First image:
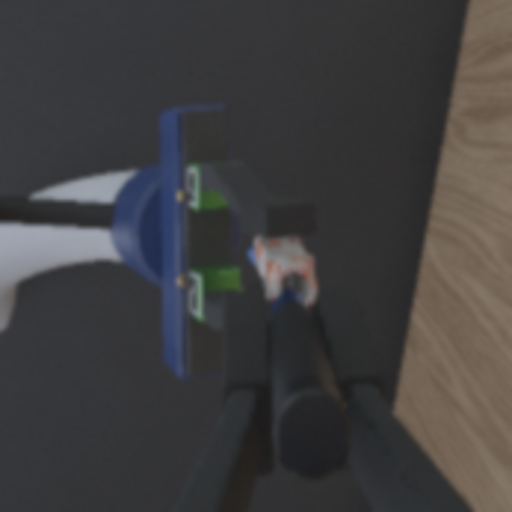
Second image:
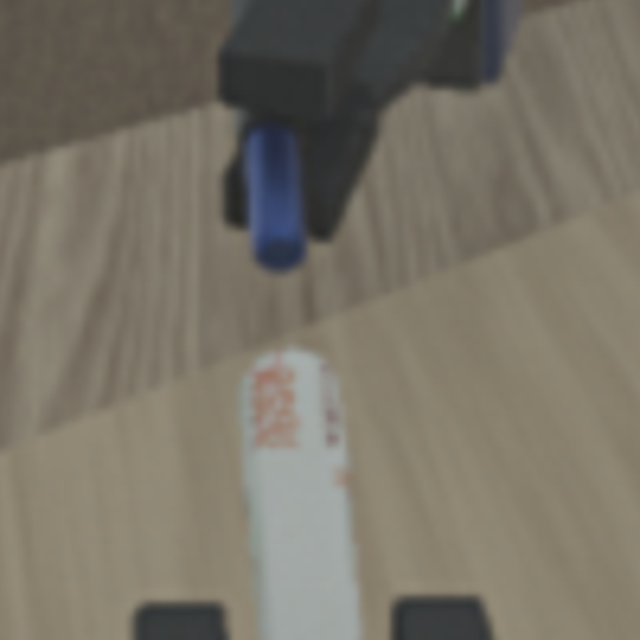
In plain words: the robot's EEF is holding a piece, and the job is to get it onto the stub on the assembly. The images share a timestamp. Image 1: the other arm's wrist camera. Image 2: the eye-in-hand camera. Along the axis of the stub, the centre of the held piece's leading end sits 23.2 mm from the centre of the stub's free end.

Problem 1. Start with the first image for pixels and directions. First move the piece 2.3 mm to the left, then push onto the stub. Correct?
Not yet. Swing the piece's rear end 2.2° to the right, pivoting on its leading end. Then make that move, and guide it straight on.
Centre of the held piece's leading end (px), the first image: (294, 288)
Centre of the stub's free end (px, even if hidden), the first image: (289, 304)
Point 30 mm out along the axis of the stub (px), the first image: (285, 284)
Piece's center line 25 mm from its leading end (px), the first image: (288, 274)
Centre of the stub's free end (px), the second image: (280, 255)
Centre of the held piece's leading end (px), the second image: (289, 390)
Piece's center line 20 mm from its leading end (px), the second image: (299, 510)
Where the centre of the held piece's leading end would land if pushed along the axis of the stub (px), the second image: (280, 270)
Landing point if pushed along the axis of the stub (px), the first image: (298, 304)
